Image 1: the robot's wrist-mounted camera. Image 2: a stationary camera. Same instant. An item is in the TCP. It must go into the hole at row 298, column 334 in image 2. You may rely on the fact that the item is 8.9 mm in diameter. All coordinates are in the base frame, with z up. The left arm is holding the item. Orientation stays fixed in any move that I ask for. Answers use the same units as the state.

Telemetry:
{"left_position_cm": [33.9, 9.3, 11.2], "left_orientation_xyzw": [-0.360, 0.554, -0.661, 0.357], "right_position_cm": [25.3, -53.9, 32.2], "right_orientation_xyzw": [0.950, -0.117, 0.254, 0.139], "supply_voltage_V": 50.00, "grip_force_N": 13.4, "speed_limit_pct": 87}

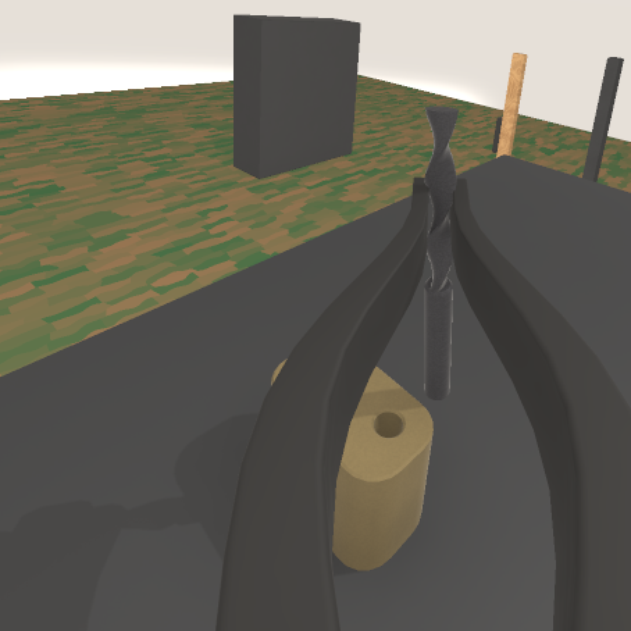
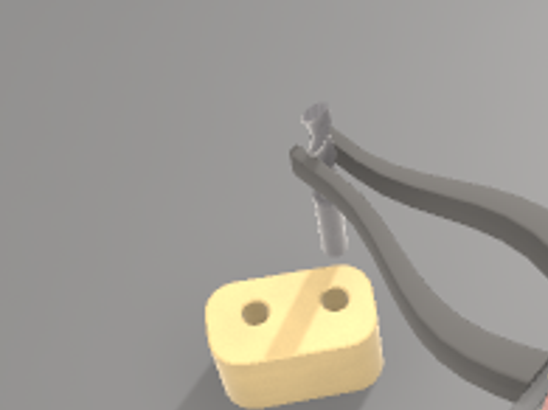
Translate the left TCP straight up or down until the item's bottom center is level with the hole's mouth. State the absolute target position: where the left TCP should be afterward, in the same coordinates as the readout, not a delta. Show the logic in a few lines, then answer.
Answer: Now at [33.9, 9.3, 11.2]
Move by [0.0, 0.0, -0.2]
x: 33.9 + 0.0 = 33.9
y: 9.3 + 0.0 = 9.3
z: 11.2 - 0.2 = 11.0
Answer: [33.9, 9.3, 11.0]
